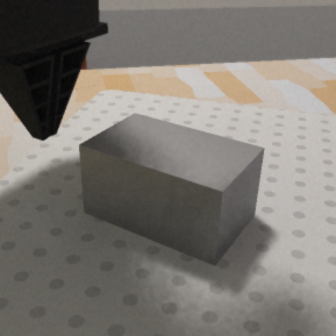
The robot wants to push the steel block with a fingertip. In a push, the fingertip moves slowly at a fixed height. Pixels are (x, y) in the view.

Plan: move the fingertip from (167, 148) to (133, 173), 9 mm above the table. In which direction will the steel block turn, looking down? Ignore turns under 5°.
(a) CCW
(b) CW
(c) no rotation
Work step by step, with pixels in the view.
In the view, it goes mostly left.
The center of mass is at (170, 181). Projected to the push's height, it's at (170, 199).
The push's line passes above the center of mass.
Pushing left, above the center of mass, turns it counterclockwise.
Answer: a
